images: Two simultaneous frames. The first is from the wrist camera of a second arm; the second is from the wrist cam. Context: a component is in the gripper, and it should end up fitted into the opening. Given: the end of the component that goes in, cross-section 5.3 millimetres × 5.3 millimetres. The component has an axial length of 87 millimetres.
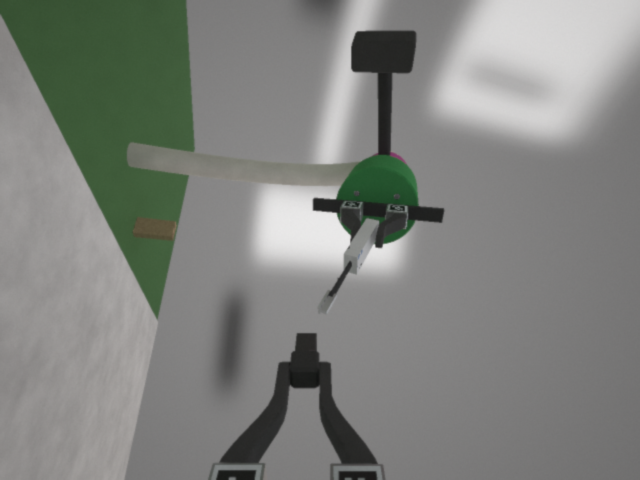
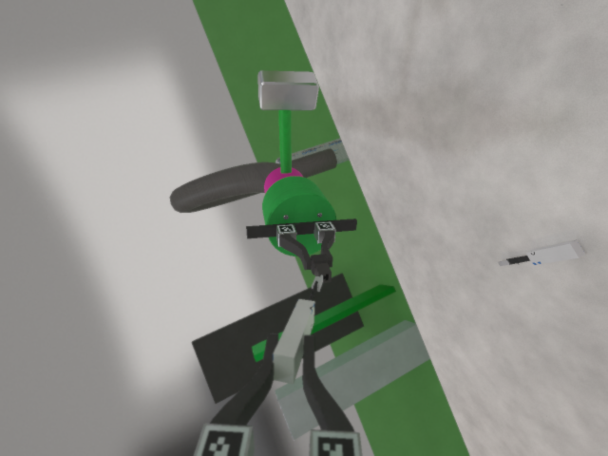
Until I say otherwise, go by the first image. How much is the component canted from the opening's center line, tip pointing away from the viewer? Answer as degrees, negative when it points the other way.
+11

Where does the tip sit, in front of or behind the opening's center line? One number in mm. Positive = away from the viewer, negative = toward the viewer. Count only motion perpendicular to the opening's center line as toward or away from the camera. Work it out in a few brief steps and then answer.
The first image: tip at (322, 311), opening at (306, 340)
The second image: tip at (319, 278), opening at (324, 277)
Let g be the gap along the axis, d the offset away from the first image's camera, and s the offset to the right in the first image
s ≈ 7.5 mm
In the first image it looks 15.0 mm out along the axis: 0.7 g - 0.72 d + 0.02 s = 15.0
In the second image it looks -1.3 mm out along the axis: 0.65 g + 0.71 d - 0.26 s = -1.3
Solving: g = 11.4 mm, d = -9.5 mm
So: -9.5

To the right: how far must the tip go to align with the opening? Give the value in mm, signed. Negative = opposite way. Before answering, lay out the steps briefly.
Tip at (322, 311), opening at (306, 340)
Gap along the axis ≈ 11.5 mm
Pushed straight in, it lands at (322, 326)
Its miss has a component of 14.8 px to the right
Scale that way ≈ 1.98 px/mm
Offset = 14.8 / 1.98 = 7.5 mm
So: -7.5

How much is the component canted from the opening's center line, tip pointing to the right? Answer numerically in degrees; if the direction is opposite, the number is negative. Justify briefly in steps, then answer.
Tip at (322, 311)
50 mm back along its center line: (354, 257)
If it were straight, that would be at (322, 263)
The difference has a component of 31.4 px to the right
At about 1.51 px/mm, that's 31.4 / 1.51 = 20.8 mm
Its tail end leans asin(20.8 / 50) = 25° that way, so its tip points to the left
So: -25
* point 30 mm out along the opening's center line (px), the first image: (309, 304)
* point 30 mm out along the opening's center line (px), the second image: (336, 304)
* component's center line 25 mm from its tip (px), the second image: (312, 296)
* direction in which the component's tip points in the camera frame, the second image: [0.23, -0.29, 0.93]
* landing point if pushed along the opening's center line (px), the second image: (315, 268)

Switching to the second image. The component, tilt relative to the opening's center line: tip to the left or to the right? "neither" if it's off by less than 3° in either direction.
right

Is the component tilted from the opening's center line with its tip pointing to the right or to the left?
right

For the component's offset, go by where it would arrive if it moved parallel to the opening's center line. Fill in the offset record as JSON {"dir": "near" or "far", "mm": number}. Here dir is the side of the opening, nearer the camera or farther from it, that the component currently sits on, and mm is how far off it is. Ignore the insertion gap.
{"dir": "near", "mm": 11.5}
